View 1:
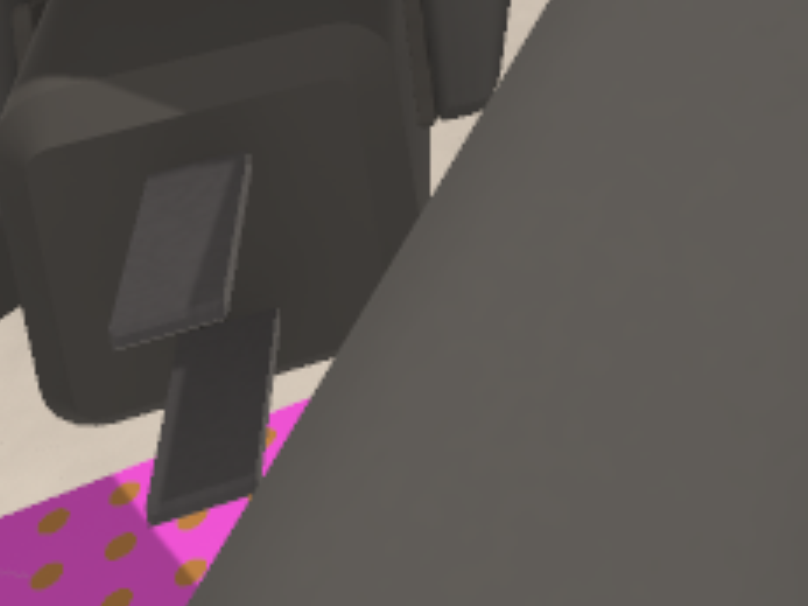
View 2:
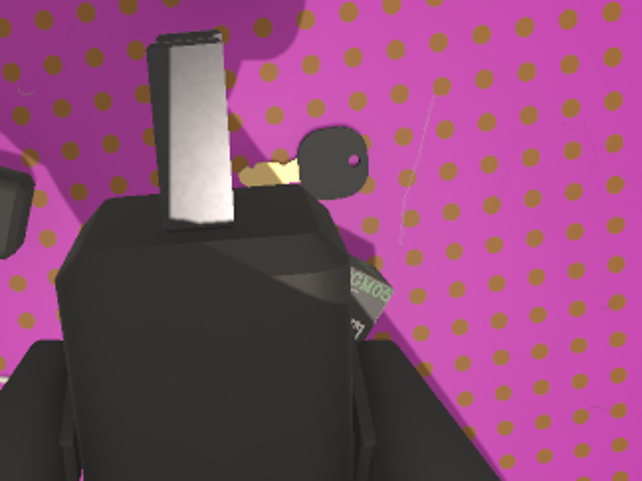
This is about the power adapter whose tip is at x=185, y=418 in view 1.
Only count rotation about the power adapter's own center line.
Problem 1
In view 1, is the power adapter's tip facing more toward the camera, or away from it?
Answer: toward
